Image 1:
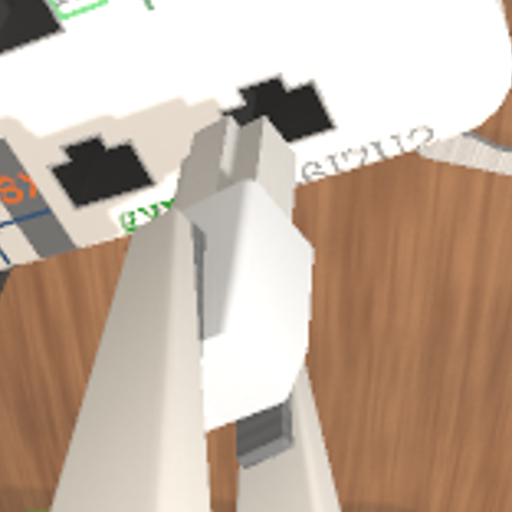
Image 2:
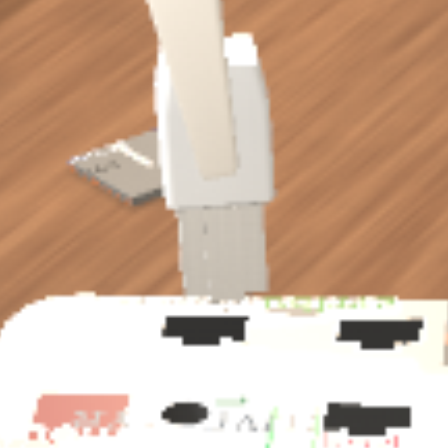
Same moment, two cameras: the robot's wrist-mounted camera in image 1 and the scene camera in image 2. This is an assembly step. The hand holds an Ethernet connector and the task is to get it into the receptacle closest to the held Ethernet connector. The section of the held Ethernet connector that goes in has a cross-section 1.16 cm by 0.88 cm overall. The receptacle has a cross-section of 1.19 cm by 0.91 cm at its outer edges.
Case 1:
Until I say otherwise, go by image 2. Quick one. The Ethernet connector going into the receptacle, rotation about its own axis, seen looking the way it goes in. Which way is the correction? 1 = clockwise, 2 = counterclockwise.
1

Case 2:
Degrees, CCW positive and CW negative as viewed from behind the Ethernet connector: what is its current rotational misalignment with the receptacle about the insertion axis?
10°

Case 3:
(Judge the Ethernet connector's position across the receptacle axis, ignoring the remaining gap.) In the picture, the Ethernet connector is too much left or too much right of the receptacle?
Too much right

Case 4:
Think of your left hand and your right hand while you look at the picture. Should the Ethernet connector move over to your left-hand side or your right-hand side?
It should move over to the left-hand side.

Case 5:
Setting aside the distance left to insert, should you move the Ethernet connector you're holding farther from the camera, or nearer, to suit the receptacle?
Farther
